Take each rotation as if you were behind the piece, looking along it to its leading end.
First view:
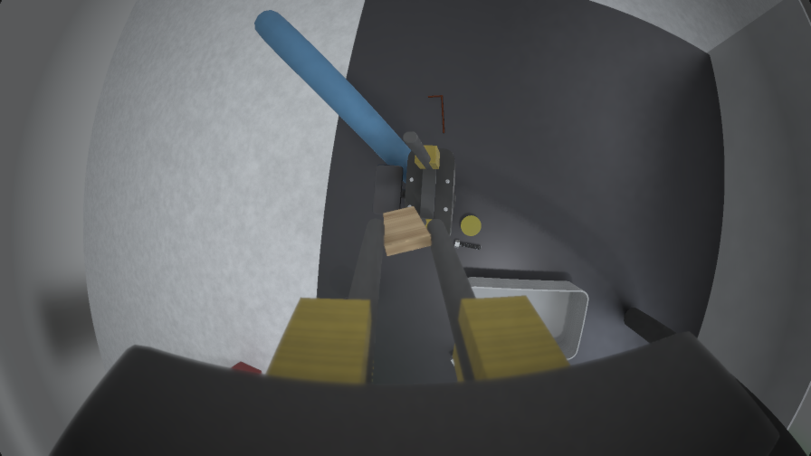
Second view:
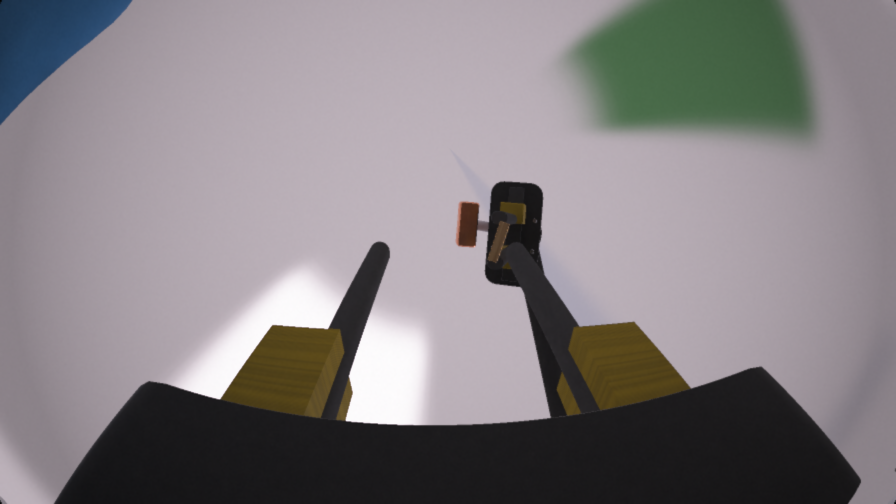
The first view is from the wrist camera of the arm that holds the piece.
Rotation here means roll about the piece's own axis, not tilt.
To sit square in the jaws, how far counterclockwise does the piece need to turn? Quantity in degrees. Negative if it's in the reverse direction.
-13
